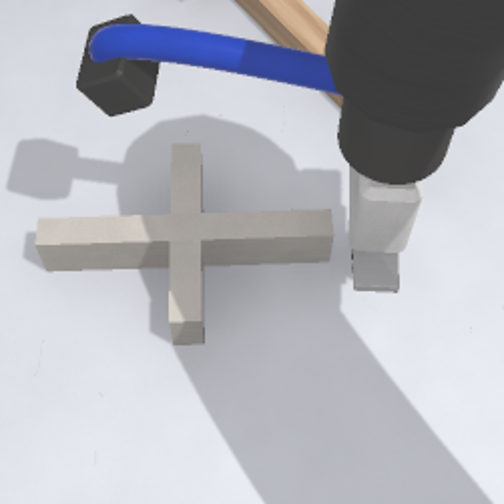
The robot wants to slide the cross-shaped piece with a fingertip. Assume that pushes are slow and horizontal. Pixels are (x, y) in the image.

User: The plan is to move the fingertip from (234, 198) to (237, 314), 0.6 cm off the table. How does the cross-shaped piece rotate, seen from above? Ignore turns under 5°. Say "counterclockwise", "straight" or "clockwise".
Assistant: clockwise
